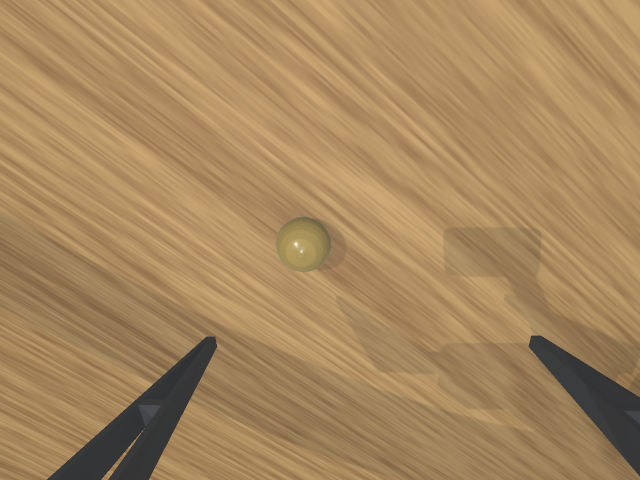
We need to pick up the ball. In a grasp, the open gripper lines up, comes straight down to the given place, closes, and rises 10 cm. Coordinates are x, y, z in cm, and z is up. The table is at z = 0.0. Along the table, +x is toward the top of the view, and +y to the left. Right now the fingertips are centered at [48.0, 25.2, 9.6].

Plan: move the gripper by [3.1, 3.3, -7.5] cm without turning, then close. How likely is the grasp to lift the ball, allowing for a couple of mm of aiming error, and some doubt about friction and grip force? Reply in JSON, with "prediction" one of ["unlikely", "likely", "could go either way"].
{"prediction": "unlikely"}

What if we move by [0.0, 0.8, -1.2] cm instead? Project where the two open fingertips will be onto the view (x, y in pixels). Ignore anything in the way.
[209, 319] and [488, 318]

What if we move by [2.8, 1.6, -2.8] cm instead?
[198, 240] and [461, 234]

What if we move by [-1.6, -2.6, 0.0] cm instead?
[290, 378] and [596, 380]
